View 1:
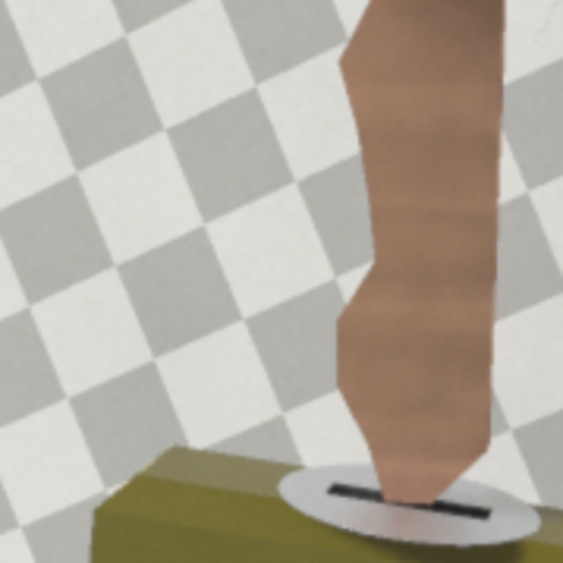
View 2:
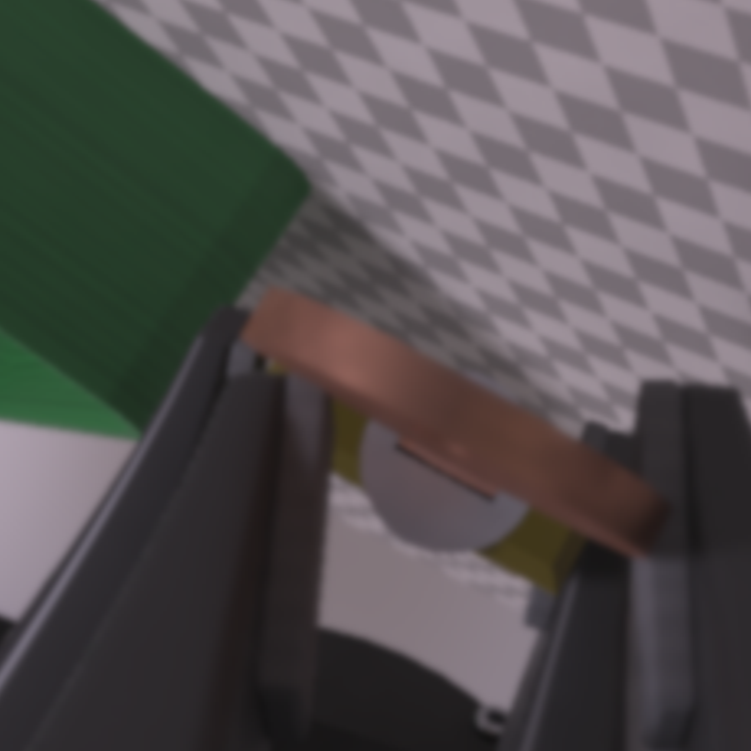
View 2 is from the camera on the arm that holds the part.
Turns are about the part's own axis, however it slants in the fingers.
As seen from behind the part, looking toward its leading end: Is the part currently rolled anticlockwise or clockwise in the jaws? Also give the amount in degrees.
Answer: 27 degrees clockwise

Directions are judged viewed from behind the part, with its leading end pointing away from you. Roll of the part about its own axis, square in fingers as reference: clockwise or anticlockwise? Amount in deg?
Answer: 27 degrees clockwise

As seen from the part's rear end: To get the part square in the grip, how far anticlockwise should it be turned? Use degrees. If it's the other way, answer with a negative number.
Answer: 27
